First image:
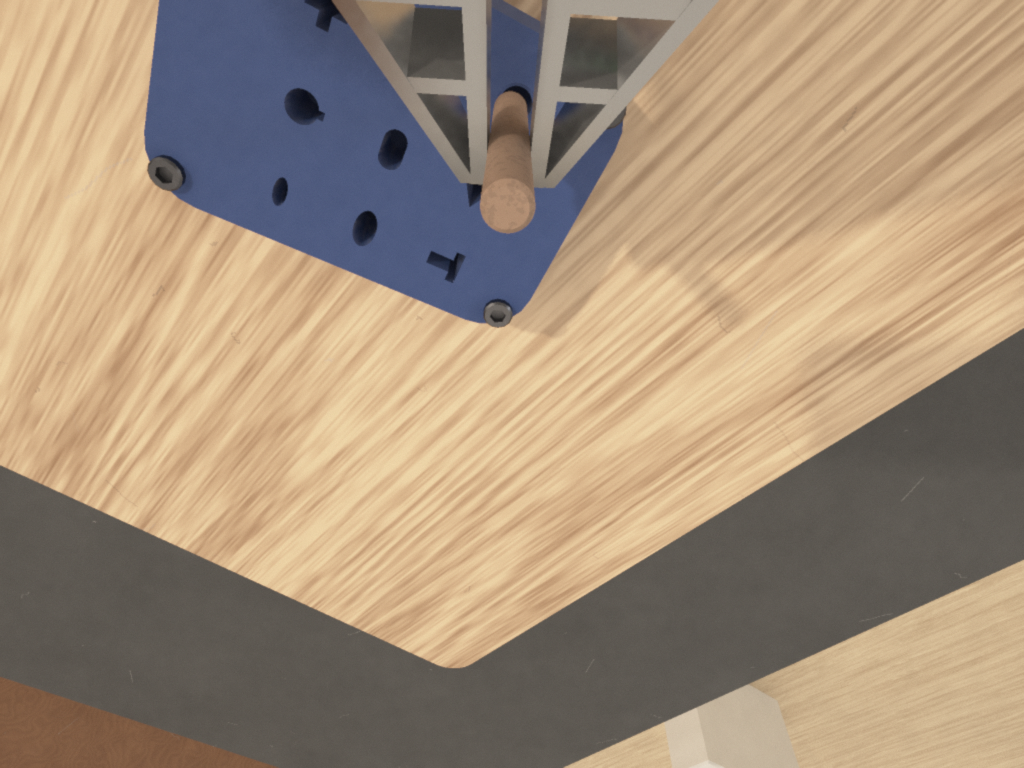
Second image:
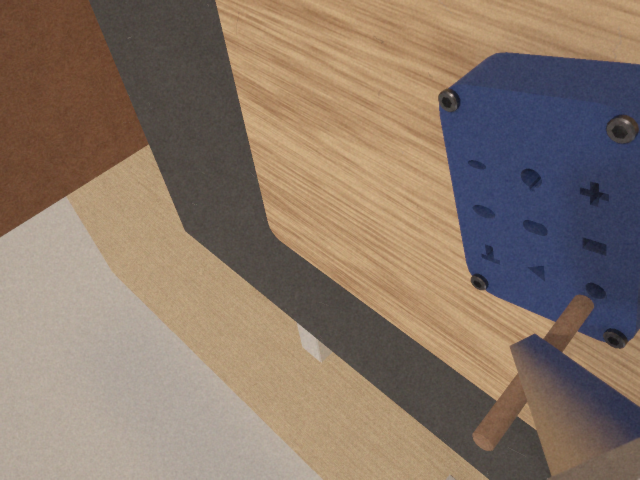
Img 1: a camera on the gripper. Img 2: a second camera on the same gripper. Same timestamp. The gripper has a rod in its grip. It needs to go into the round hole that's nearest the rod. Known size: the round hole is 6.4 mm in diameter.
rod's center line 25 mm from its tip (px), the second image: [543, 358]
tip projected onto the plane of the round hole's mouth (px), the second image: [594, 289]
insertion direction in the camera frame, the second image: [0.70, -0.58, 0.42]
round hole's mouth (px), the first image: [515, 104]

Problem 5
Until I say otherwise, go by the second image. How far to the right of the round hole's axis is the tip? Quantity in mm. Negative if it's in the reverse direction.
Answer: -0.5
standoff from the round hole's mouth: 5.6 mm
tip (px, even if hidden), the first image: [510, 109]

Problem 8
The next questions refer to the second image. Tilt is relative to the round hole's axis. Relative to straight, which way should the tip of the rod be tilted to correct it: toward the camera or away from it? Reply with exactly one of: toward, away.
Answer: toward
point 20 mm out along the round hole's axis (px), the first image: [515, 132]
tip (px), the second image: [584, 301]

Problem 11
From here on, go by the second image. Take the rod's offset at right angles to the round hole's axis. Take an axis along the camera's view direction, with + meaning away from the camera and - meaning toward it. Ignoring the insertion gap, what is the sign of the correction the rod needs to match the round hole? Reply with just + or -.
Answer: +

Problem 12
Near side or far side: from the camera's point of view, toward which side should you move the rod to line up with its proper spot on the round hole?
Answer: Far side
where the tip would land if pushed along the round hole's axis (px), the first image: [510, 102]
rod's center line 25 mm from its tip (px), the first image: [509, 140]
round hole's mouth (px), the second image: [594, 292]
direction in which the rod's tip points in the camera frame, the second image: [0.67, -0.59, 0.46]
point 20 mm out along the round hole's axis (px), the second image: [559, 335]

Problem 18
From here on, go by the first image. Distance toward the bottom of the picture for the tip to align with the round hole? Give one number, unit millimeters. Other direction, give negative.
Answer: 0.4

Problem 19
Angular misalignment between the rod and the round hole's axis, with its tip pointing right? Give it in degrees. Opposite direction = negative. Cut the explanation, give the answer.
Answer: 0
